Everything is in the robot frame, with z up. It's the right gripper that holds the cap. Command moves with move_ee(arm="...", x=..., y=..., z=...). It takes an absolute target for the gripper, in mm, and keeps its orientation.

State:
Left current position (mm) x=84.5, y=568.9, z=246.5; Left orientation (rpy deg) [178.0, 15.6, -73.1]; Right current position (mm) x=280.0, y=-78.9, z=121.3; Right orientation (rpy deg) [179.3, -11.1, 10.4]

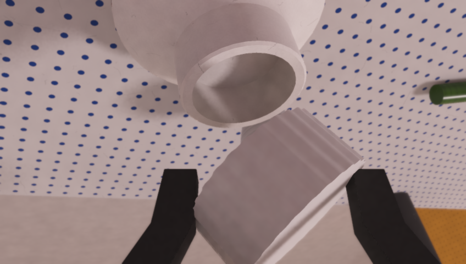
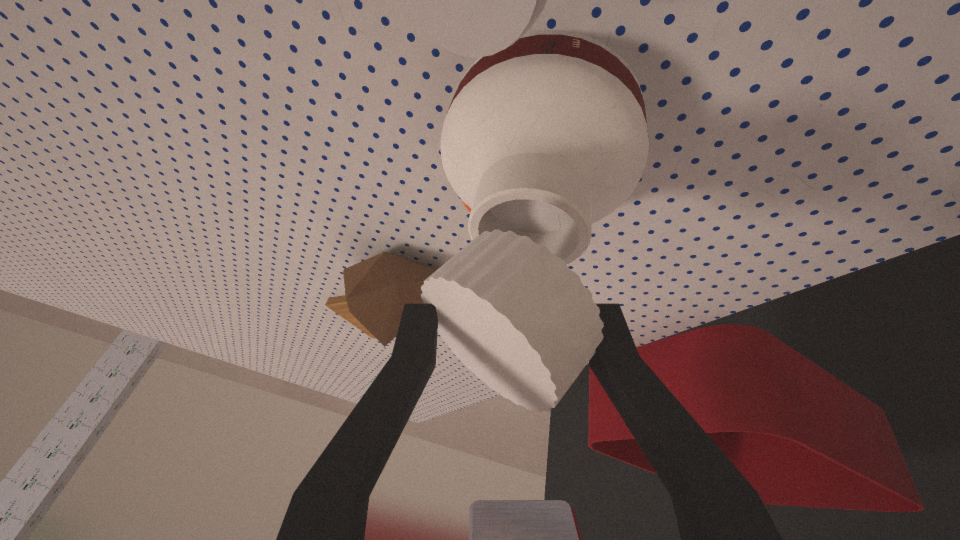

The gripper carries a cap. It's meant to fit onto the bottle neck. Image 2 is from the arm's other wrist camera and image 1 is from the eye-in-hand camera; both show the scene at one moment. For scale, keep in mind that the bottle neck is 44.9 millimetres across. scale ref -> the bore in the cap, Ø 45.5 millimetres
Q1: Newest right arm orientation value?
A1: [179.3, -11.1, 10.4]
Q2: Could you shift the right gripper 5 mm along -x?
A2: move_ee(arm="right", x=275.0, y=-78.9, z=121.3)
